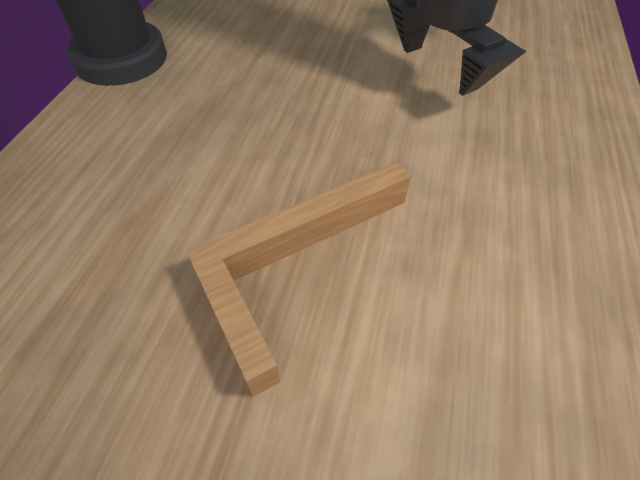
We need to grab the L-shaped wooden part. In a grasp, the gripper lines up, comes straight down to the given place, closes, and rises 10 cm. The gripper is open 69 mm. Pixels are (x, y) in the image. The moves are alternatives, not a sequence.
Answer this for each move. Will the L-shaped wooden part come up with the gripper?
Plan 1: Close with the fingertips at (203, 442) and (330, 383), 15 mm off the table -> No
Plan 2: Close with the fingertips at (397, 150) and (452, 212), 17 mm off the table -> No
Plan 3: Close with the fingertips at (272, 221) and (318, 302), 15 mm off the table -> Yes
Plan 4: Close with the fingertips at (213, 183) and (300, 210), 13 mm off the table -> No
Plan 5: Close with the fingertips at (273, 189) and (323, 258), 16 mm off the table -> Yes
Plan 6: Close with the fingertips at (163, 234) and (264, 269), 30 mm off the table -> No
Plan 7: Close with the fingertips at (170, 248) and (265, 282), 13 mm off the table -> Yes
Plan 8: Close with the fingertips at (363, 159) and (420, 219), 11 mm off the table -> Yes
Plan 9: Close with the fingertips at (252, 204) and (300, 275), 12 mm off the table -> Yes
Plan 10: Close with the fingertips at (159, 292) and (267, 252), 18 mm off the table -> No
